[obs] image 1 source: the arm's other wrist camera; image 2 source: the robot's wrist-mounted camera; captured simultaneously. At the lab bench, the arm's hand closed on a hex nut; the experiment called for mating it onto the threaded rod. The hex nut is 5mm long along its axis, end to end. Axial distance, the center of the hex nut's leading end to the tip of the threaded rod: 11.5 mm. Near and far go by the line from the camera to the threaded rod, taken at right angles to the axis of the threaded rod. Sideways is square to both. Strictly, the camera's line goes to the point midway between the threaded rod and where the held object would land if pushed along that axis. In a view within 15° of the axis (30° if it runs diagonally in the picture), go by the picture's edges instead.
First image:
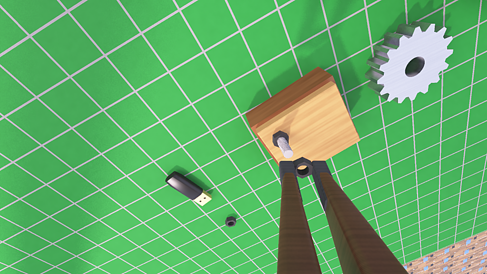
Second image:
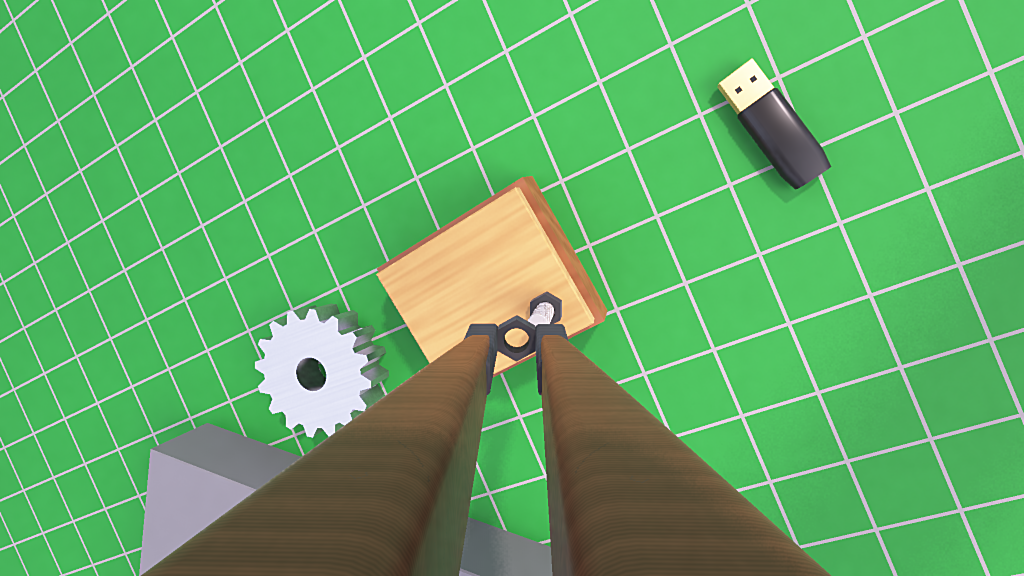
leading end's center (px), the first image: (301, 164)
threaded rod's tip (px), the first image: (288, 154)
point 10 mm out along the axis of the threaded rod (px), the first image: (293, 164)
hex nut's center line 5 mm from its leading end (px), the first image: (303, 170)
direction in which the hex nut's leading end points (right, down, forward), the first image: [0.05, -0.49, 0.87]
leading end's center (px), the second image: (516, 335)
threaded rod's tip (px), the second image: (537, 324)
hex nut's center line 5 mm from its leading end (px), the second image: (516, 340)
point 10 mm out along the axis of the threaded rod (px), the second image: (531, 334)
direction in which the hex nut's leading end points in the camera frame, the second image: [0.03, -0.19, 0.98]
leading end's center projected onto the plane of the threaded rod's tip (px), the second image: (524, 323)
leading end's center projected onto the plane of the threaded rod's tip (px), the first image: (294, 153)
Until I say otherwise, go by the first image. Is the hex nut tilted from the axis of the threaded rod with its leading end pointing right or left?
right
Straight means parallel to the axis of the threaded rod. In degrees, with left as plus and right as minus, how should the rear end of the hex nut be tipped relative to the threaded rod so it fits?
-9°
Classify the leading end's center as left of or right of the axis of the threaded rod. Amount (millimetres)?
right, 3.4 mm
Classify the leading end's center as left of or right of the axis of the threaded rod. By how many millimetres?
right, 3.4 mm
